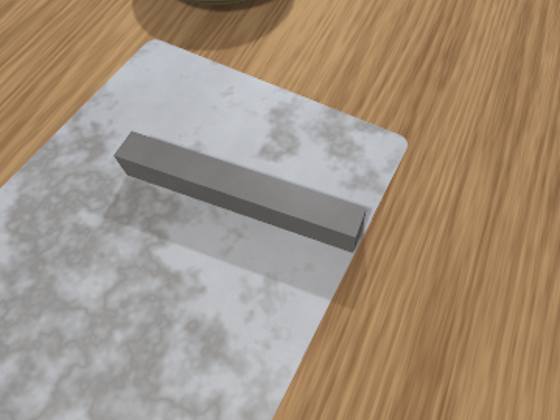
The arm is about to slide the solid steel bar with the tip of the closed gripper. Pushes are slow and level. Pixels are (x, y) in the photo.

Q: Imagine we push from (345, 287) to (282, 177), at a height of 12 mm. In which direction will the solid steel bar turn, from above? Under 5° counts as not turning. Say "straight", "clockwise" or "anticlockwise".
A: anticlockwise
